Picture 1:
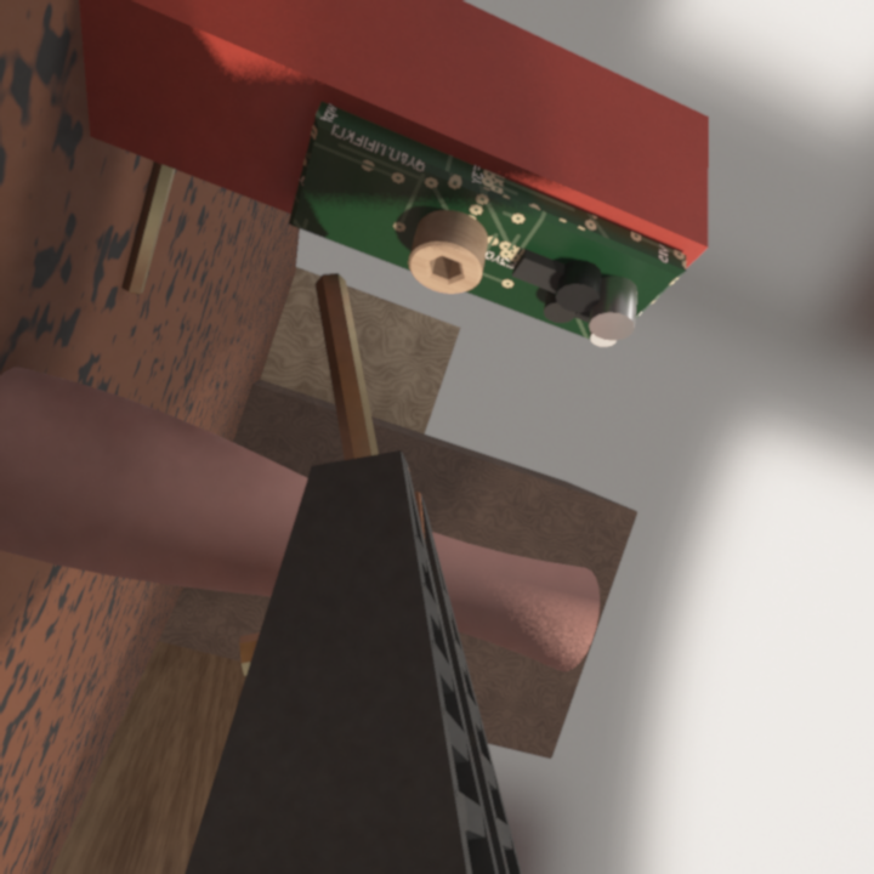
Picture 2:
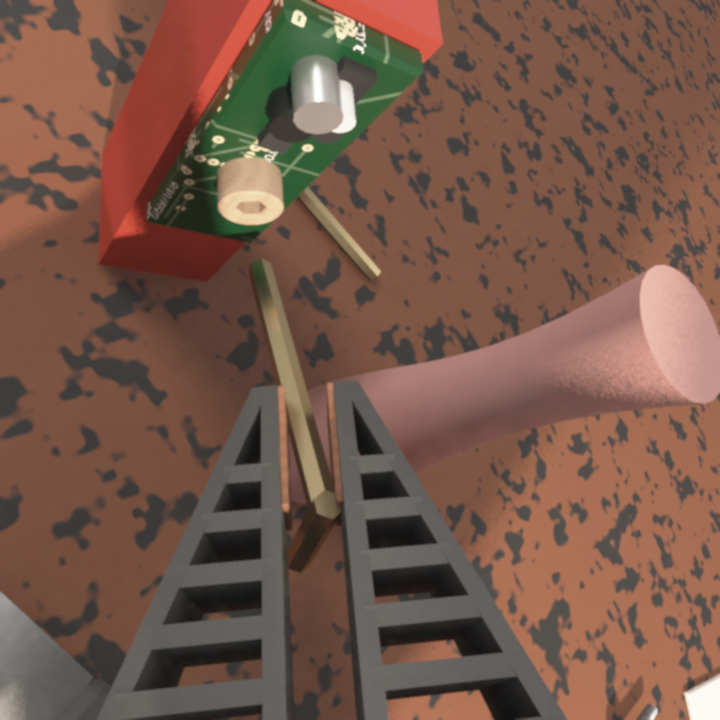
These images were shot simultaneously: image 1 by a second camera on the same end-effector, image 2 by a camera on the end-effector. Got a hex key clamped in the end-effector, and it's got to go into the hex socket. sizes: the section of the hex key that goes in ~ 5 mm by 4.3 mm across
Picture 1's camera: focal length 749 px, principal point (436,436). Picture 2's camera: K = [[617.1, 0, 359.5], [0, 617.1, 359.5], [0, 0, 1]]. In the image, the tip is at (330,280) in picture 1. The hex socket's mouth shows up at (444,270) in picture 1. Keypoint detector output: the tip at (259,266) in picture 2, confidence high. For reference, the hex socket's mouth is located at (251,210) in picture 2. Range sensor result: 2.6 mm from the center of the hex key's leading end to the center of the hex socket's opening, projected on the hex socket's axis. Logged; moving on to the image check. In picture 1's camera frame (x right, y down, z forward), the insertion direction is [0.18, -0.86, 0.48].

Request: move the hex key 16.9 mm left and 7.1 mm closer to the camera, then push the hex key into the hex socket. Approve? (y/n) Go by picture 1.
No. That move goes the wrong way. Swing the hex key's rear end 23° left, pivoting on its tip. Roll it 13° clockwise, as seen from its rear end. Shift the hex key 16.9 mm right and 7.1 mm closer to the camera. Then guide it straight in.
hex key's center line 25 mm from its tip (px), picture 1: (355,421)
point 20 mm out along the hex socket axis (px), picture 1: (420,376)
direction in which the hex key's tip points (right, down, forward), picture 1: [-0.20, -0.91, 0.37]
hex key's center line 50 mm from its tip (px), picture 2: (316,481)
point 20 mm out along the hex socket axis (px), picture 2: (255,314)
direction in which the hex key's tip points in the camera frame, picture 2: [-0.28, -0.78, 0.56]
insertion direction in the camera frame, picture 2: [-0.08, -0.96, 0.27]
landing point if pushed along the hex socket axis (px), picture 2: (258,254)
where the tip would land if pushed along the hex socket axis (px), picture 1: (333,268)
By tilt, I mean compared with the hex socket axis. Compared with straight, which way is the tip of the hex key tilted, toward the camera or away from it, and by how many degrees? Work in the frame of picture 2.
Away from the camera, 21°
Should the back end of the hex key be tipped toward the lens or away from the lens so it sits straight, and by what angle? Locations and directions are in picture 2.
Away from the lens, 21°
